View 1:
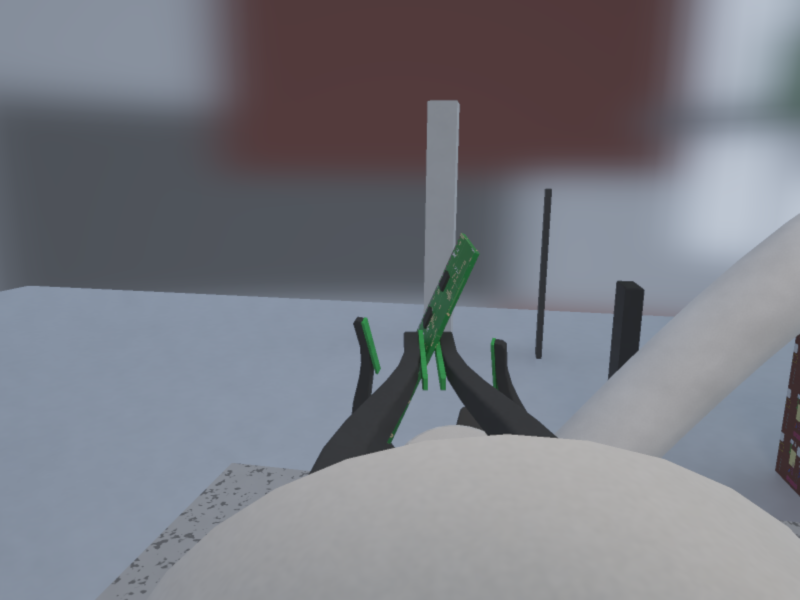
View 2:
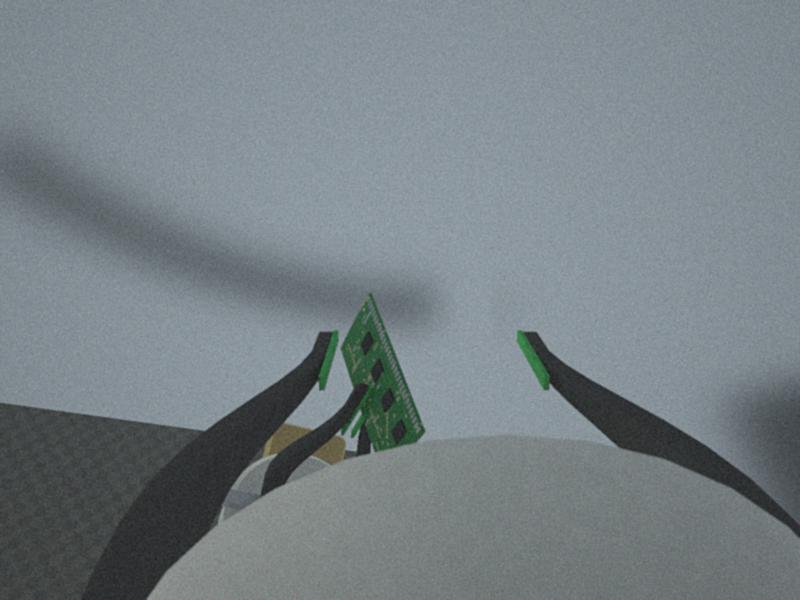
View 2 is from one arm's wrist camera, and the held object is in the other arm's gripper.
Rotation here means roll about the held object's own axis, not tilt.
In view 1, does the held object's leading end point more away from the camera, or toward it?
Away
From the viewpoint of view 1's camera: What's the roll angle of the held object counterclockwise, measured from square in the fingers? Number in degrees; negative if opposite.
-23
